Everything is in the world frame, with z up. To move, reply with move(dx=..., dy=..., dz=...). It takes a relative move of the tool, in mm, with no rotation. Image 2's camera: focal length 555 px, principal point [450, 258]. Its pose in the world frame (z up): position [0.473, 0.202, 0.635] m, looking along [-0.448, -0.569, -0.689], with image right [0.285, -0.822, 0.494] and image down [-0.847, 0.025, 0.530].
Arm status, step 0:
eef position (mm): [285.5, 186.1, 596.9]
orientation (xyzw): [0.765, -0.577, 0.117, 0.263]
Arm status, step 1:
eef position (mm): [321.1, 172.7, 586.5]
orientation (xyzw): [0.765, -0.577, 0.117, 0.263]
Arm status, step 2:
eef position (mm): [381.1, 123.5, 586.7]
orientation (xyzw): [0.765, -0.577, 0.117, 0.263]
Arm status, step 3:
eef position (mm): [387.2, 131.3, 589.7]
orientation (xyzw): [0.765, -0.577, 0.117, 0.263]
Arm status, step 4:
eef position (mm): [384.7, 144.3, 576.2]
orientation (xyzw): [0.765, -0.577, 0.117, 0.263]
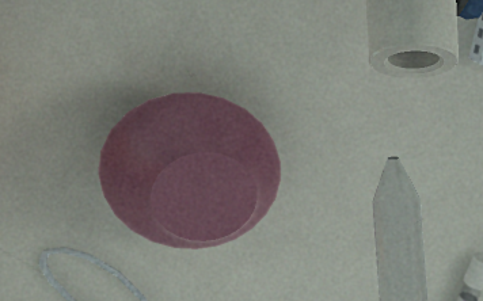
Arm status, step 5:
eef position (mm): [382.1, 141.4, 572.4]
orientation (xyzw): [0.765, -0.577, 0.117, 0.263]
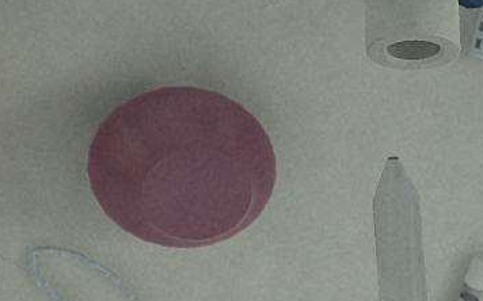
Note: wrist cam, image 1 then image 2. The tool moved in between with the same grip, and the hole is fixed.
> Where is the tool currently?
[382.1, 141.4, 572.4]

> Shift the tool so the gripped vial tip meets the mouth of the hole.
move(dx=19.4, dy=-5.8, dz=-12.5)
